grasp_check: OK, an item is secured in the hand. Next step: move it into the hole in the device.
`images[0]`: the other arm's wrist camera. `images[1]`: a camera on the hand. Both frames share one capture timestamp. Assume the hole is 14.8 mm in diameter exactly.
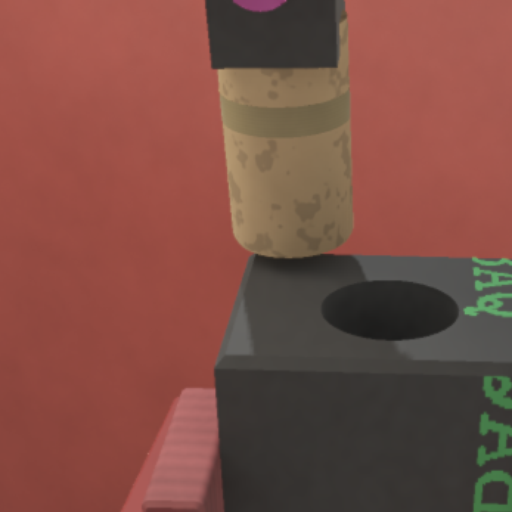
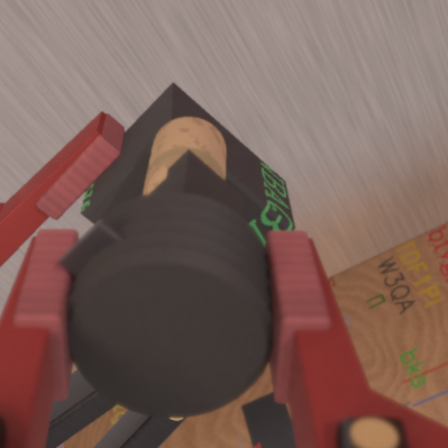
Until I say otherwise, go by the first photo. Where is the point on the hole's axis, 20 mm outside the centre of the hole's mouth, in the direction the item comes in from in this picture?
x=395, y=120
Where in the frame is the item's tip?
x=293, y=233
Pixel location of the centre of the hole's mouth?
x=389, y=308
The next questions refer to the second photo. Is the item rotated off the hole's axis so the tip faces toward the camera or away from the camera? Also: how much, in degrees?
Toward, 1°
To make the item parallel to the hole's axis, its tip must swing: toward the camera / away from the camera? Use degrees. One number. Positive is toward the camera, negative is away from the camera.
-1
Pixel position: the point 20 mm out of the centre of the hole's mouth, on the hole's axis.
x=180, y=281
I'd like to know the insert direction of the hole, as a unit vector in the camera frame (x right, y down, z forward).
[0.03, -0.54, 0.84]
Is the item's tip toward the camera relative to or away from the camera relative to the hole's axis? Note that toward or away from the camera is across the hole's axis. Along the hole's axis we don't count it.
Toward
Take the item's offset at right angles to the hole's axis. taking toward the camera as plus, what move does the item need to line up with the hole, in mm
-18.6 mm
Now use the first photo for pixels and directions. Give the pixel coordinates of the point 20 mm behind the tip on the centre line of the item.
x=283, y=58
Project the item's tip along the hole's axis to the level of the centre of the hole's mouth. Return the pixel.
x=294, y=252
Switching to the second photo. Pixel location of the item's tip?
x=189, y=149
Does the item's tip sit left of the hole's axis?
No
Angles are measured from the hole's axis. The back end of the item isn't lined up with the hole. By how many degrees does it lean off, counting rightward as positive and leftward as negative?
-3°
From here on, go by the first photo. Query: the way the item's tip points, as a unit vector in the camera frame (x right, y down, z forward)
[0.02, 0.82, 0.57]
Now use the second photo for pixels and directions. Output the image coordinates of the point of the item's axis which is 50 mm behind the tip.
x=171, y=303
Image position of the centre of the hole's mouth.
x=181, y=227
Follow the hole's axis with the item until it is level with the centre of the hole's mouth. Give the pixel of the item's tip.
x=189, y=144
